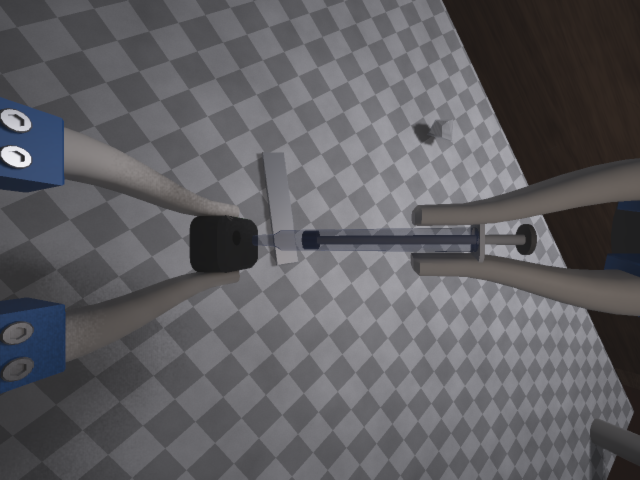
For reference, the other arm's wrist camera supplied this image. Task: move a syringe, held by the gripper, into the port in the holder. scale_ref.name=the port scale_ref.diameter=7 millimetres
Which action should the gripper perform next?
Shift the syringe 0.0012 m toward the top of the picture. Then push it straight in.
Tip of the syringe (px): (254, 240)
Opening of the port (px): (236, 237)
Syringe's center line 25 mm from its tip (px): (306, 240)
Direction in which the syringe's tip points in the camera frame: [-0.97, 0.00, 0.25]
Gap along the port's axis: 0.0090 m
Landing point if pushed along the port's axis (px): (236, 240)
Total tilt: 1.2°
